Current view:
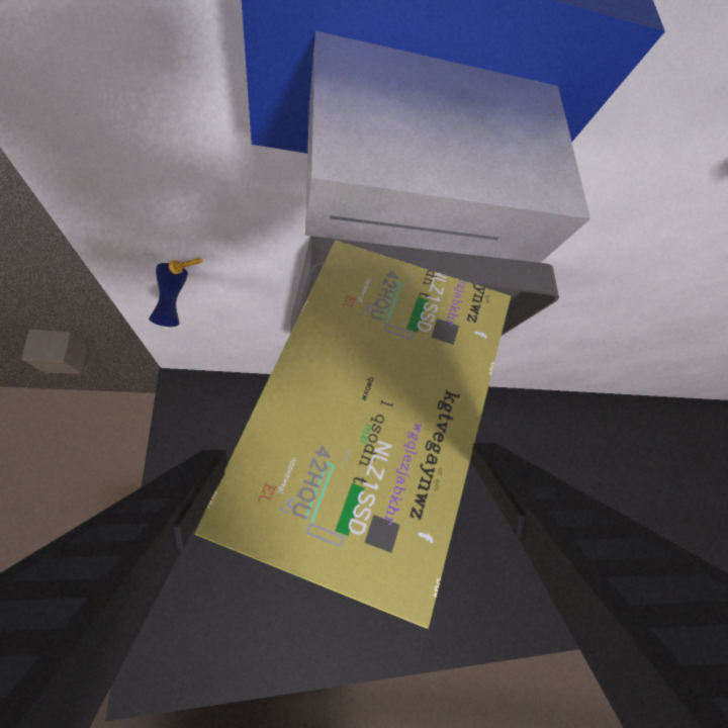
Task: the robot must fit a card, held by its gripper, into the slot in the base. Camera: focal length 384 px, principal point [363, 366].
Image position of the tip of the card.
[421, 267]

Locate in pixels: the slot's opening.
[418, 228]

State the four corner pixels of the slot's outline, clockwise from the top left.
[332, 215], [497, 237], [494, 239], [332, 219]

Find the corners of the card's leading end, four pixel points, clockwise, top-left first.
[339, 240], [506, 293], [505, 295], [339, 242]

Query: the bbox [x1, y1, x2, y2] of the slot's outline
[332, 215, 497, 239]

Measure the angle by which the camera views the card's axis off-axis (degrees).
53.0 deg

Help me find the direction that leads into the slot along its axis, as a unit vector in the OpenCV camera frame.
[-0.02, -0.95, 0.31]

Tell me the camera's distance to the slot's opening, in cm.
12.6 cm

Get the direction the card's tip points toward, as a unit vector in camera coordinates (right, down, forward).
[0.34, -0.87, 0.35]

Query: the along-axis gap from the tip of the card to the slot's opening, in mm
13.8 mm

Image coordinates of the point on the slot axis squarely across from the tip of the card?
[421, 267]

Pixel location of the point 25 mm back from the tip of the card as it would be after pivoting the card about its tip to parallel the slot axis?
[427, 347]

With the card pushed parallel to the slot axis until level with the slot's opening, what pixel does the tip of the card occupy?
[418, 228]

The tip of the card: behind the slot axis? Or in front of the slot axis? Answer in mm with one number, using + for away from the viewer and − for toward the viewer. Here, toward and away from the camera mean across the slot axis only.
0.0

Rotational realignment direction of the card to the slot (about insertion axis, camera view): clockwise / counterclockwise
clockwise

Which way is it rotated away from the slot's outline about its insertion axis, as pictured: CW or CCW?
CCW

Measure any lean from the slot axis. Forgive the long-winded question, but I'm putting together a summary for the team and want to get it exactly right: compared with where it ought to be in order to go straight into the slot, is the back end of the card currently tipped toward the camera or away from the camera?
Toward

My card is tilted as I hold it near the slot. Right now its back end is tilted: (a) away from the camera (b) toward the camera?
b

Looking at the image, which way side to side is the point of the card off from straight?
Right
